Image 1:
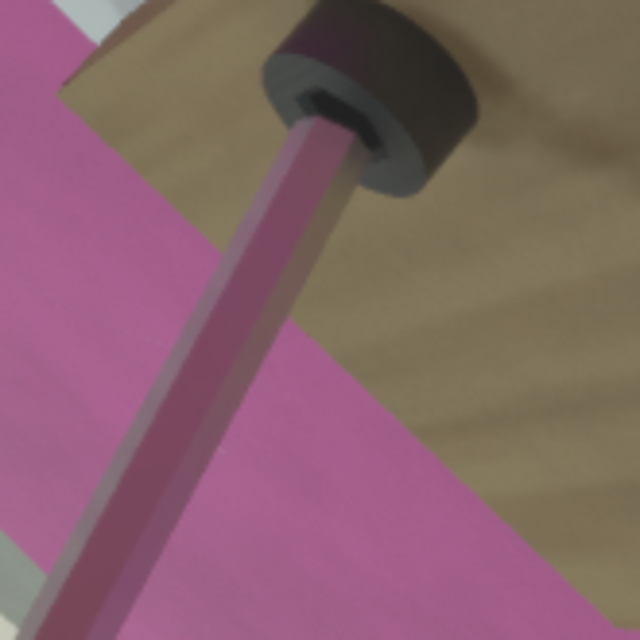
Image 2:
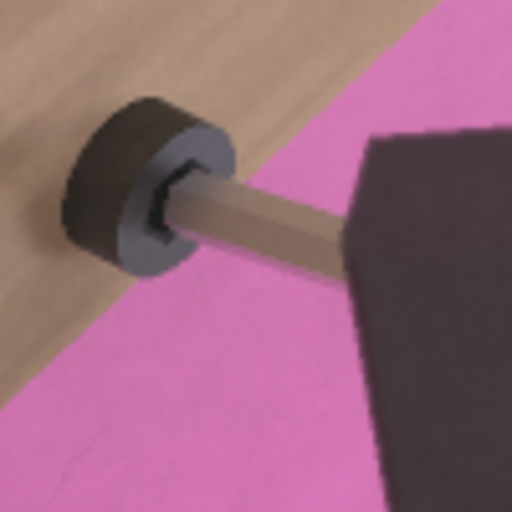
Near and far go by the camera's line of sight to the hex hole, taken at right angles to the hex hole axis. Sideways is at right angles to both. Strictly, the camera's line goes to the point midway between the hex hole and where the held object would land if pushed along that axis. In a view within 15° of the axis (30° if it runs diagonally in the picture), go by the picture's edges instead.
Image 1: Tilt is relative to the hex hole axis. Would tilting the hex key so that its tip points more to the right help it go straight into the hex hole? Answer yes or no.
yes

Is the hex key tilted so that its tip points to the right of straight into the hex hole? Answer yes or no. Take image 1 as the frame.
no

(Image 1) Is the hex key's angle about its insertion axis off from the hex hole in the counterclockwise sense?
No.

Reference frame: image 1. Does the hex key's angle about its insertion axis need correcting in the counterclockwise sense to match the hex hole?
Yes.

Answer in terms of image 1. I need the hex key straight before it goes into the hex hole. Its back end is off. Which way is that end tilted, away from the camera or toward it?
Away from the camera.

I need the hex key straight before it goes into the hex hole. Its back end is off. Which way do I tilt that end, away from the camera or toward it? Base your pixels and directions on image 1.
Toward the camera.
